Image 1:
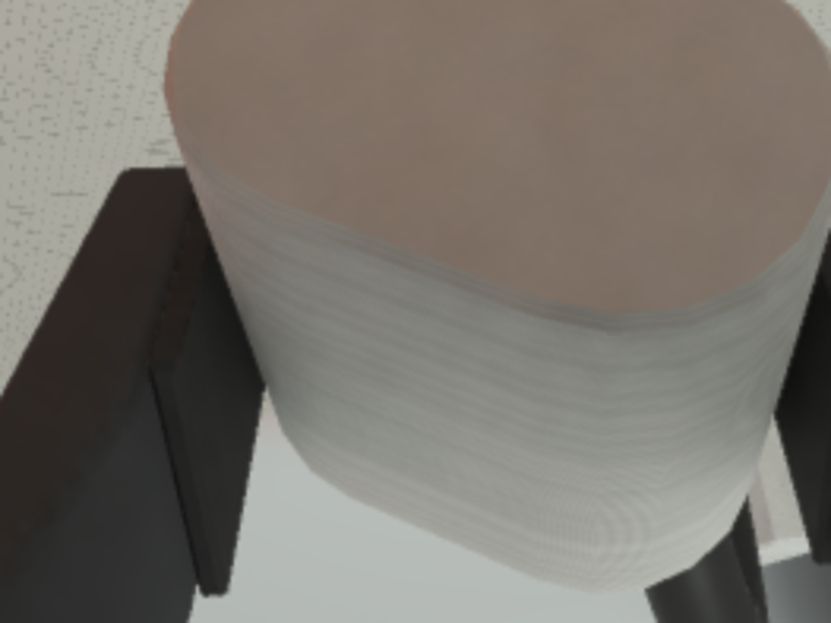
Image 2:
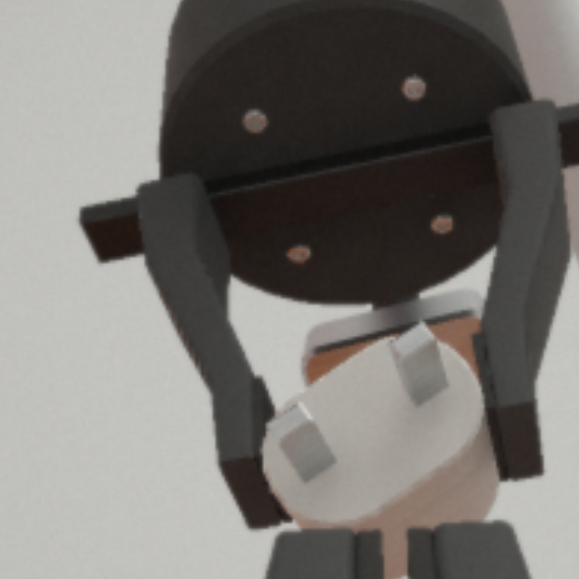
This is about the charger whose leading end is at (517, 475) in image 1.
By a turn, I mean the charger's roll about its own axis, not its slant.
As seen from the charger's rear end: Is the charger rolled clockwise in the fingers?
yes
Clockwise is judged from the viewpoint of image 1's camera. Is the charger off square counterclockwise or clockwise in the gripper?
clockwise
